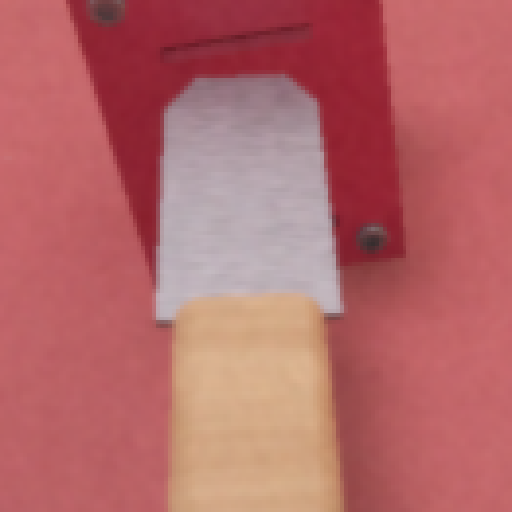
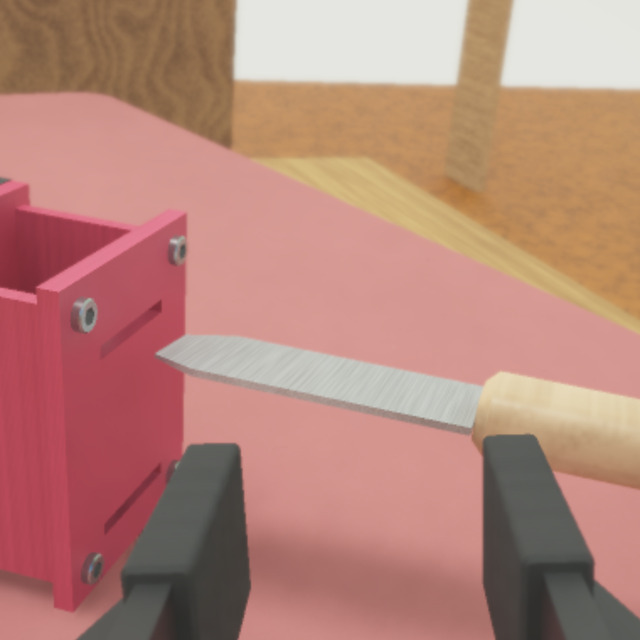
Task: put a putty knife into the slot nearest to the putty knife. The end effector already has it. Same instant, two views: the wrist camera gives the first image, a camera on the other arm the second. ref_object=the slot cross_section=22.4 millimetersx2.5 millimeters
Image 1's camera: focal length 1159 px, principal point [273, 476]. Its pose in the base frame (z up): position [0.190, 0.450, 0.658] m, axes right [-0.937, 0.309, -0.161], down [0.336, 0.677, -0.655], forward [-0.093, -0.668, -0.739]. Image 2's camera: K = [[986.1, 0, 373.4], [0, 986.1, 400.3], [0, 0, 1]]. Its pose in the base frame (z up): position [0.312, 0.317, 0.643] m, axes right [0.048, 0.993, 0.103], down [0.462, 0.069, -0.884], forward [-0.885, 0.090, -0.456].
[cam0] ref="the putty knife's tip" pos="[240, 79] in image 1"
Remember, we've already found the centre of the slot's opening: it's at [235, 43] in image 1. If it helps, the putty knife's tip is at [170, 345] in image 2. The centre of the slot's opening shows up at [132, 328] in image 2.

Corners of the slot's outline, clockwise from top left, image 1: [159, 48], [310, 23], [312, 39], [163, 63]
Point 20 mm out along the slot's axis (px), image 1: [235, 117]
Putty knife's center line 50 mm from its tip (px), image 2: [462, 406]
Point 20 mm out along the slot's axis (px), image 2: [244, 351]
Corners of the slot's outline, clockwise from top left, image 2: [99, 346], [161, 299], [161, 312], [100, 360]
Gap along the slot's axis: 7 mm
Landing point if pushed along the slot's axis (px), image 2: [133, 337]
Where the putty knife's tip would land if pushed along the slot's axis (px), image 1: [240, 55]
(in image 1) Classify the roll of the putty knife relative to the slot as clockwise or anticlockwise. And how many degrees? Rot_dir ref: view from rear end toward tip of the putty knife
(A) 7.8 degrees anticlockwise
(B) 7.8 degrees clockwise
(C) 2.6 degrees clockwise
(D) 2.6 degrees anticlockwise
B
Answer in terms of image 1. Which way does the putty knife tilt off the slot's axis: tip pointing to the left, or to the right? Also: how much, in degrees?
Left, 1.0 degrees
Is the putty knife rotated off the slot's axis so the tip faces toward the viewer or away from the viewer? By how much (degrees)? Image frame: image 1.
Toward, 0.4 degrees
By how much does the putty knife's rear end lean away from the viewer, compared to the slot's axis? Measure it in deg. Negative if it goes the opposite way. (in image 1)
0.4
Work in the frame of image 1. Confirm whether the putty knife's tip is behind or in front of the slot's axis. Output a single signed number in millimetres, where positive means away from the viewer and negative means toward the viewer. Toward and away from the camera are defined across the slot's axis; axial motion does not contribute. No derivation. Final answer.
2
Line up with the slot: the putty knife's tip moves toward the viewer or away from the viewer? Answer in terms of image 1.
Toward
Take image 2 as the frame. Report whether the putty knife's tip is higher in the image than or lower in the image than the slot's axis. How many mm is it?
Lower, 2 mm
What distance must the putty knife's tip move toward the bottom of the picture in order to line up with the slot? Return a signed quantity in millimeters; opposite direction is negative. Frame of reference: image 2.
-2
